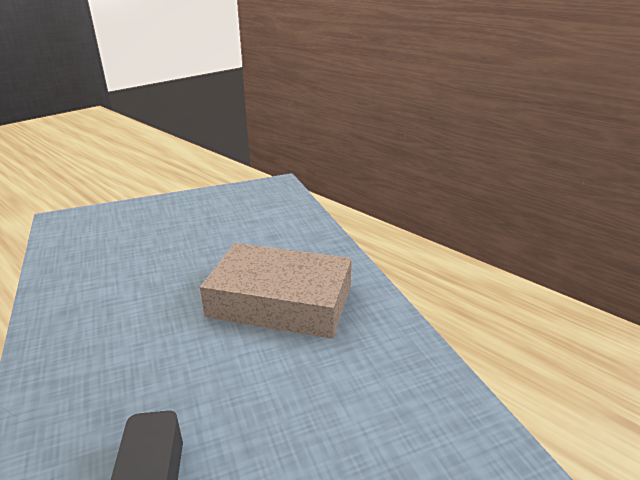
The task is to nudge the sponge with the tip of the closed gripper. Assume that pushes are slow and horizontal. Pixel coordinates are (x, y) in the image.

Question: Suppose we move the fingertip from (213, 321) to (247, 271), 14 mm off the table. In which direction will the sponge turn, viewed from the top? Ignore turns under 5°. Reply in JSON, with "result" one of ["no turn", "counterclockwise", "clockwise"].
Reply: {"result": "clockwise"}
